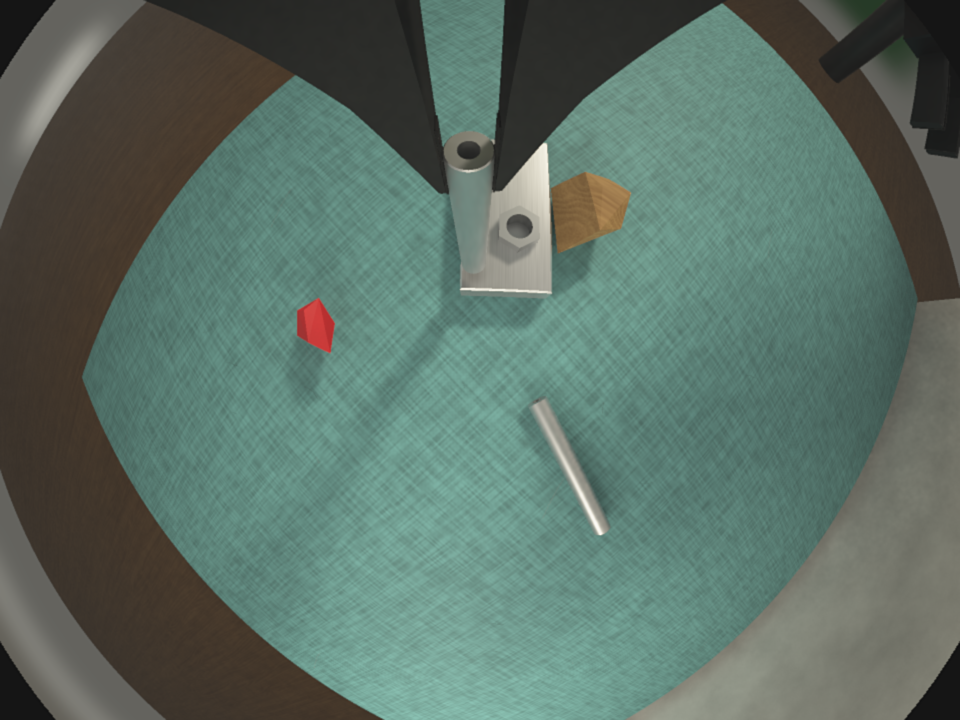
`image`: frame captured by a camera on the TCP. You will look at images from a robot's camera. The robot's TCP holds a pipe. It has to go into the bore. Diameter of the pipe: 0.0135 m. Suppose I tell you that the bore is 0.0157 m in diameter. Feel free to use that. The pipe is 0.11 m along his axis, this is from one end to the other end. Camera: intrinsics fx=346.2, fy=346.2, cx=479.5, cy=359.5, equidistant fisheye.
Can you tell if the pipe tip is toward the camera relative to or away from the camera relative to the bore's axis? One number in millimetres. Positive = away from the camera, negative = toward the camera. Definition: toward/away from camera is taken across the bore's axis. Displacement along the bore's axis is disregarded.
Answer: -29.2

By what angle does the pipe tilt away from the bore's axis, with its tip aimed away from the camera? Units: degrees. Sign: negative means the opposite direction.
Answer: 0

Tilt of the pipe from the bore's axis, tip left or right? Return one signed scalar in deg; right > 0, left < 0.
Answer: 1

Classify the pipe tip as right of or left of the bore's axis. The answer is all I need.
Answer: Left

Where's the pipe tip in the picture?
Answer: [473, 262]

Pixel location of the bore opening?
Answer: [519, 226]

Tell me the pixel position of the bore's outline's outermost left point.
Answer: [506, 223]

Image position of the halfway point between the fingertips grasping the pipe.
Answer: [470, 186]

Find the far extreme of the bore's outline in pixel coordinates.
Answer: [522, 214]

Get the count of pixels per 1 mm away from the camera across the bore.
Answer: 1.5

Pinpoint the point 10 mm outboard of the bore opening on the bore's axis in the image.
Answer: [521, 219]

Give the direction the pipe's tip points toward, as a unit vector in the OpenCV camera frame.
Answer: [-0.01, -0.01, 1.00]

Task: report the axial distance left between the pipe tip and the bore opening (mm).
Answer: 5.0 mm

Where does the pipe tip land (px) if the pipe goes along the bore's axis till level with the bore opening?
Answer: [473, 264]

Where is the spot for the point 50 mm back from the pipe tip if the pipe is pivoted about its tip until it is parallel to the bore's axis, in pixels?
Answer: [474, 231]
